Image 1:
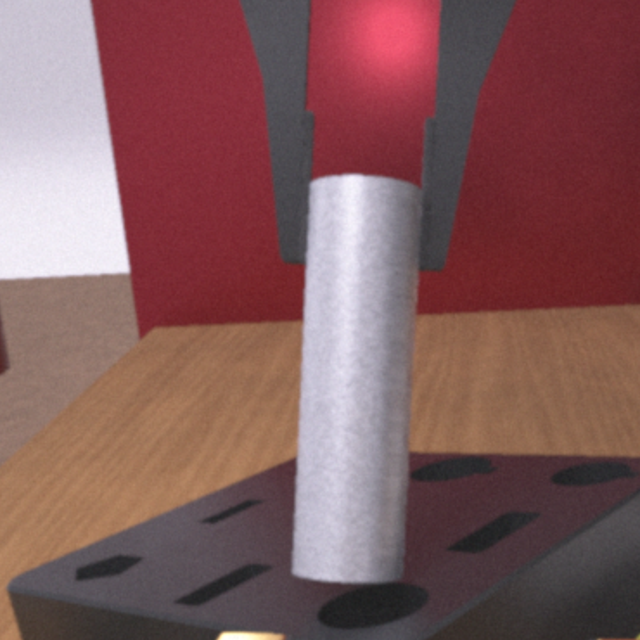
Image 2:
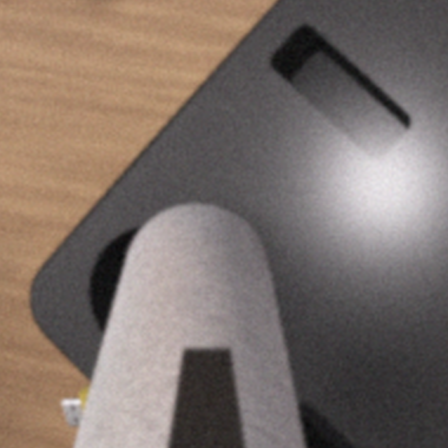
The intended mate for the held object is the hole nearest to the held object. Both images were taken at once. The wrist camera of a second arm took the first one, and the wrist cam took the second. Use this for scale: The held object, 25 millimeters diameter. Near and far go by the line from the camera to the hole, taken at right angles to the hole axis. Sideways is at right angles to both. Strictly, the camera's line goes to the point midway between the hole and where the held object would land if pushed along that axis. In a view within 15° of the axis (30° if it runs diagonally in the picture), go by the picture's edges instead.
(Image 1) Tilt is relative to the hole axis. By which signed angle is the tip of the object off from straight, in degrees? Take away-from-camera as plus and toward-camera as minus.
-11°

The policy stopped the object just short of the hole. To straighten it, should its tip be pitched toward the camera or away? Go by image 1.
Its tip should be pitched away from the camera.

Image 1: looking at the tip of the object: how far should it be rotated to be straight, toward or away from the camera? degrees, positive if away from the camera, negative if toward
+11°

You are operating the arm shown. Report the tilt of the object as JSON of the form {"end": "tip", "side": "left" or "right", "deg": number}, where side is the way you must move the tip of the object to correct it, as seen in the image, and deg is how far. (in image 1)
{"end": "tip", "side": "right", "deg": 14}

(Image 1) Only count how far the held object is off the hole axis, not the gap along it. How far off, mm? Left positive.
4.2 mm

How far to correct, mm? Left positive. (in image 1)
-4.2 mm

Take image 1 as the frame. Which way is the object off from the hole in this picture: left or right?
left

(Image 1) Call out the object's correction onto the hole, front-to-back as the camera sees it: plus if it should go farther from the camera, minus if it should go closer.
-9.6 mm

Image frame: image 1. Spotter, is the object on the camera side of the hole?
No

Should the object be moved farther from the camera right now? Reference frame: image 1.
No
